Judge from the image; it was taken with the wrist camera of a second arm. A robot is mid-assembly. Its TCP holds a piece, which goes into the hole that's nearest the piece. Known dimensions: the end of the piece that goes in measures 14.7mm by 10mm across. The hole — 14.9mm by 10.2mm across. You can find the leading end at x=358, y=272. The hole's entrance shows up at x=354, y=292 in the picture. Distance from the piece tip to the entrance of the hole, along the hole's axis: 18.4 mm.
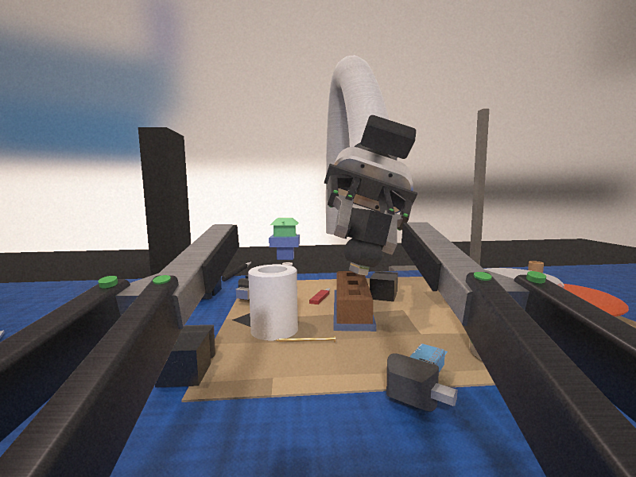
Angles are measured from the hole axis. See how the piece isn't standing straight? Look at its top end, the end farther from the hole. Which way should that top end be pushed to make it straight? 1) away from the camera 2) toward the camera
2

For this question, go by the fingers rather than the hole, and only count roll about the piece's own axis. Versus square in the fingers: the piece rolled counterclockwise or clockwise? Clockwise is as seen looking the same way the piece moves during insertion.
Counterclockwise

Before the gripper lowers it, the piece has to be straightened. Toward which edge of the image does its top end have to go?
Left

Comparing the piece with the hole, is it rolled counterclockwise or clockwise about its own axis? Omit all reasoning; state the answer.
Counterclockwise

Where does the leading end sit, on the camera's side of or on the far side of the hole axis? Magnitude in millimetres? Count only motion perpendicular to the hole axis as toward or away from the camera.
Unclear from this view: somewhere between 12.0 mm to the camera's side and 0.0 mm. A closer look or another angle would help.

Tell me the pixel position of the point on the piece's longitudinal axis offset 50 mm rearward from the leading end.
x=371, y=216

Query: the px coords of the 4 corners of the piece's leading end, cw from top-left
x=349, y=270, x=358, y=271, x=367, y=275, x=357, y=274

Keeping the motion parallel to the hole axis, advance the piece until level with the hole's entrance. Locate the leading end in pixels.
x=357, y=293

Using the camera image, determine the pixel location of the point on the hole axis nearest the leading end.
x=354, y=272

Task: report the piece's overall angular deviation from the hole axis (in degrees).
15°
